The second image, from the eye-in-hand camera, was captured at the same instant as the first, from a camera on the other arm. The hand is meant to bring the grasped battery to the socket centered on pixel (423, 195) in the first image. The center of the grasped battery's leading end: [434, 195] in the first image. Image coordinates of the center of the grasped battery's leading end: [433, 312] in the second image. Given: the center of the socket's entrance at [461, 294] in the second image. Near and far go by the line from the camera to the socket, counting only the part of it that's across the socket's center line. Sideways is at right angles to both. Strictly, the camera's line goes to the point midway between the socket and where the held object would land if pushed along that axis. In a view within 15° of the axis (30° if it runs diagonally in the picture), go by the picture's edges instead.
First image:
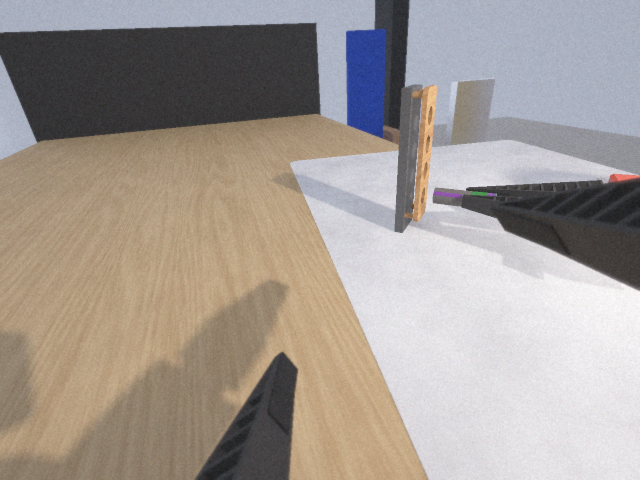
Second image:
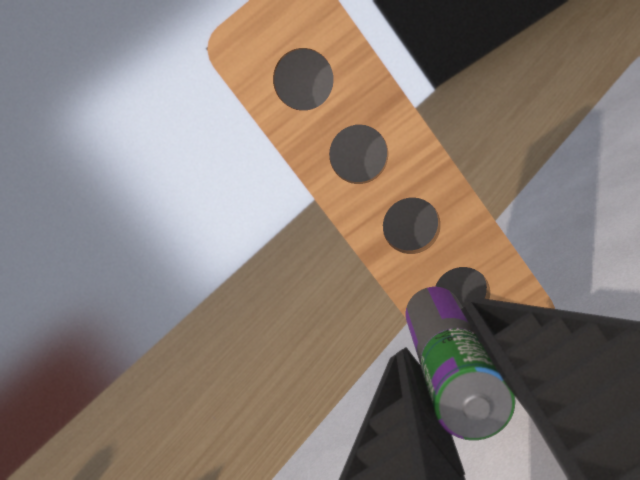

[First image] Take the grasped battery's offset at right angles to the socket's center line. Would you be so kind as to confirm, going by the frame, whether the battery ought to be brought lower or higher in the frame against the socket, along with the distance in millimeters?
Lower, 1.3 mm
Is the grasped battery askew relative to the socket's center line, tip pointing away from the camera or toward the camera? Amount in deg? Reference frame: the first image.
0.0 degrees
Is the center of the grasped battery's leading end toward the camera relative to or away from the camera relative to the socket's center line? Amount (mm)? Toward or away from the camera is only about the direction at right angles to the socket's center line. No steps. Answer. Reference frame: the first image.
Toward, 9.5 mm
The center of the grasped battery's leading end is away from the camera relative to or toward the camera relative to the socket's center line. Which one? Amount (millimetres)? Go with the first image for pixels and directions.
Toward, 9.5 mm
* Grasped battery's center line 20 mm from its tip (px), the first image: [457, 198]
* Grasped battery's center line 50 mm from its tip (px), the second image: [475, 405]
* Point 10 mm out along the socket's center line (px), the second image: [469, 305]
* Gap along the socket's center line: 11.3 mm
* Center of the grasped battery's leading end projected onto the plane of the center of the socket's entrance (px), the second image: [427, 299]
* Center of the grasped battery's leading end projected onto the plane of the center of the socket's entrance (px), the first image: [421, 193]
